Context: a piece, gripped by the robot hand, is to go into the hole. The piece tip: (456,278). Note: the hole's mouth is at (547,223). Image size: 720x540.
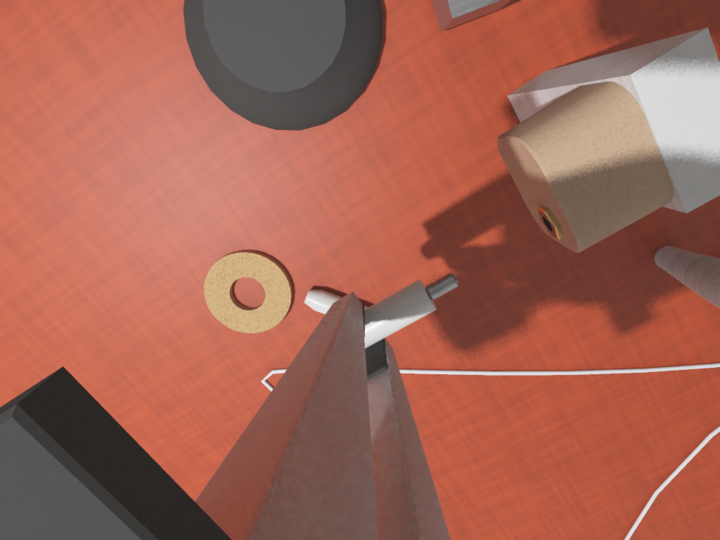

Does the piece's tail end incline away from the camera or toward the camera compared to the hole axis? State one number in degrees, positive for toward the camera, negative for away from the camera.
0
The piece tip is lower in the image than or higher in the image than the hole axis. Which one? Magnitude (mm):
lower, 0.7 mm
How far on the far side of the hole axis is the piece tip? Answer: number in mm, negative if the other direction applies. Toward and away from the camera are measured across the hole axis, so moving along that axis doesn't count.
-1.5
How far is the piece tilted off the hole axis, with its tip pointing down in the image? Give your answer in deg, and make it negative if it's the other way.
1
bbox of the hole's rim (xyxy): [542, 216, 552, 231]
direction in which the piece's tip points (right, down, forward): [0.85, -0.50, -0.18]
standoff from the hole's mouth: 34.2 mm
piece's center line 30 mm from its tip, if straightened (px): (380,321)
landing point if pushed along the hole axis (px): (549,225)
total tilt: 1°
